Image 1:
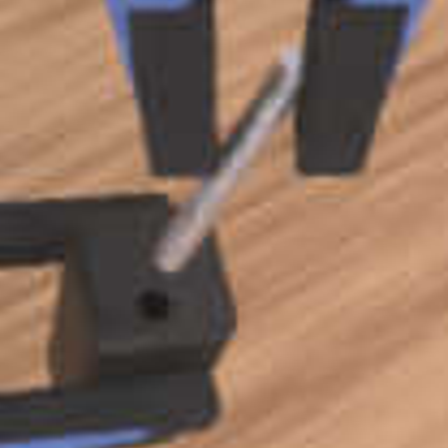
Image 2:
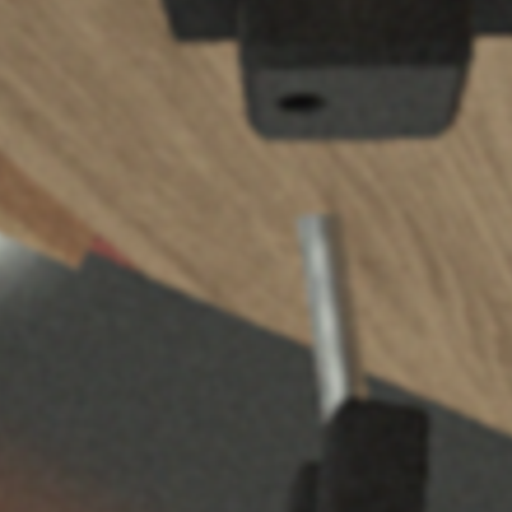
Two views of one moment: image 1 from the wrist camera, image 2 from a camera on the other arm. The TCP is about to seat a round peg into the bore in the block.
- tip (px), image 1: (169, 258)
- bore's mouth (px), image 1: (155, 304)
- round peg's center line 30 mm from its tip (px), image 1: (267, 109)
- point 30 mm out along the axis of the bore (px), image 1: (193, 200)
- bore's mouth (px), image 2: (302, 103)
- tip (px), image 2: (319, 215)
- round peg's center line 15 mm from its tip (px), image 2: (340, 367)
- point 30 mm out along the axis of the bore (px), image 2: (307, 399)
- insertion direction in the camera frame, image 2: [-0.02, -0.95, 0.30]
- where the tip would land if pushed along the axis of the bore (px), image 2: (316, 105)
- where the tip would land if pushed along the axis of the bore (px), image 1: (155, 295)
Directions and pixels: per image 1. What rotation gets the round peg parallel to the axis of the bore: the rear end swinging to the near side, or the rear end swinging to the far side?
near side
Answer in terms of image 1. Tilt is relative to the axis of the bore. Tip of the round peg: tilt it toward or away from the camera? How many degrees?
Away, 14°
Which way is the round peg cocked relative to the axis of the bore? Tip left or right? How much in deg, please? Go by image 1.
left, 9°
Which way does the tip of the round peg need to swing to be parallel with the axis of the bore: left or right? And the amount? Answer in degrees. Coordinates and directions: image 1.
right, 9°
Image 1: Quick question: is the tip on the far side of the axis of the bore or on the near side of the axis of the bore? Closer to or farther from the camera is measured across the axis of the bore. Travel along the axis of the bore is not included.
far side
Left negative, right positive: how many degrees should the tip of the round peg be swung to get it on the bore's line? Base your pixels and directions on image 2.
7°
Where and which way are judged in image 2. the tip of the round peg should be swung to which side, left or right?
right
